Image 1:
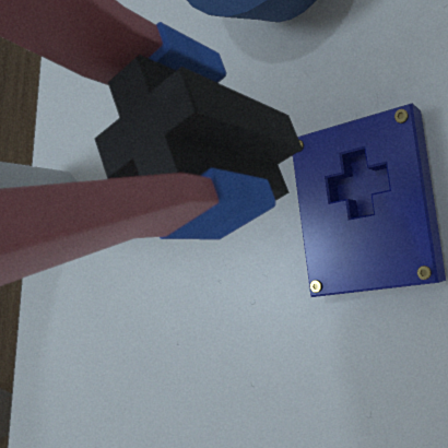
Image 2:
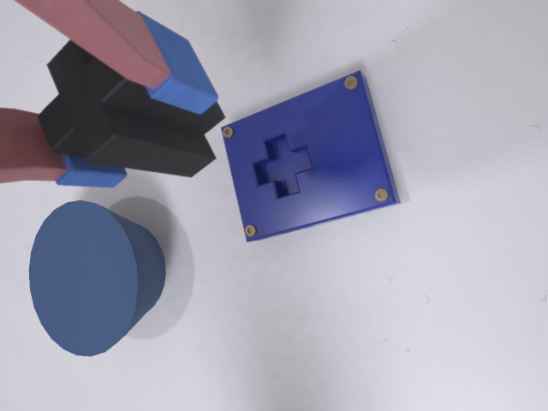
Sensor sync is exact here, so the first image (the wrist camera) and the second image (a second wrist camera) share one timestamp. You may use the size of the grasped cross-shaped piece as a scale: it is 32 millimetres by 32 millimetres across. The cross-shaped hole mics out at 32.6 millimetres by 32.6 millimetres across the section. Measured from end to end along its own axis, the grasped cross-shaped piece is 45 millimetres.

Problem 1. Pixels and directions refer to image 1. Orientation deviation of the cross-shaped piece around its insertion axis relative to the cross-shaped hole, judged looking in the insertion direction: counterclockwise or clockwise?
counterclockwise
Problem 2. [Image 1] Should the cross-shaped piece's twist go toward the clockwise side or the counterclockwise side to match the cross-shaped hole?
clockwise
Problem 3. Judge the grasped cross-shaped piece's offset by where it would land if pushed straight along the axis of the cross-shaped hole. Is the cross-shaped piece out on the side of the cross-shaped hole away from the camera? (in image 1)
No
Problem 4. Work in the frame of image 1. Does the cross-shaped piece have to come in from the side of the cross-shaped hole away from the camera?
No
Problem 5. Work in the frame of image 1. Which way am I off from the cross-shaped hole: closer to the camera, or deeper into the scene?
Closer to the camera.
